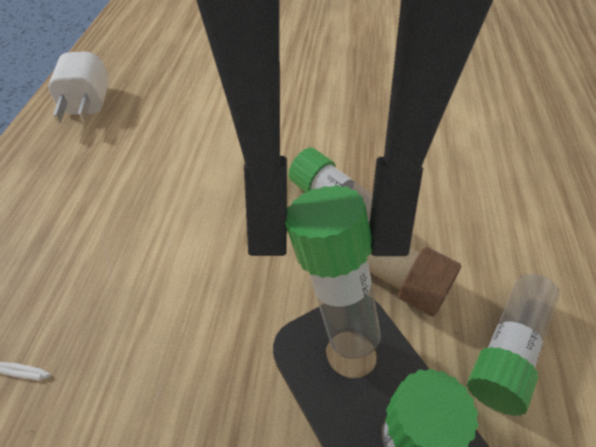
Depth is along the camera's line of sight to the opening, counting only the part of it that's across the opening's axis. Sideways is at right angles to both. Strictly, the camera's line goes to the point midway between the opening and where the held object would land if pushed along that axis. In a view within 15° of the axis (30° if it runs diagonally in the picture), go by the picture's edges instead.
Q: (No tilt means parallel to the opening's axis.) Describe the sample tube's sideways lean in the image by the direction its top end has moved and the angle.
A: Left, 18°
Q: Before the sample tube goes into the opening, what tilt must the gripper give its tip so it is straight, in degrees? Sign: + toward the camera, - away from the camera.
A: -7°
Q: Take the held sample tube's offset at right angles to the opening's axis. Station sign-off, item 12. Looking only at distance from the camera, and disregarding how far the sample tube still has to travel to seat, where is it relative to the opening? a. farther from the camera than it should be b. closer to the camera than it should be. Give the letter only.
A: a
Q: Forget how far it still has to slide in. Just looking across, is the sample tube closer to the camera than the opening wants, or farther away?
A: farther away
